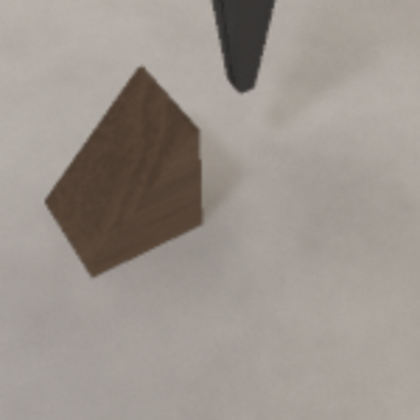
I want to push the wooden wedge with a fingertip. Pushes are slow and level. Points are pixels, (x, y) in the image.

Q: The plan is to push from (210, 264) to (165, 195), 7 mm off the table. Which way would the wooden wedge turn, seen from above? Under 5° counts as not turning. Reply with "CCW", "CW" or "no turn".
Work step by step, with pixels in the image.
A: In the image, it goes mostly up.
The center of mass is at (135, 177). Projected to the push's height, it's at (137, 194).
The push's line passes right of the center of mass.
Pushing up, right of the center of mass, turns it counterclockwise.
Answer: CCW
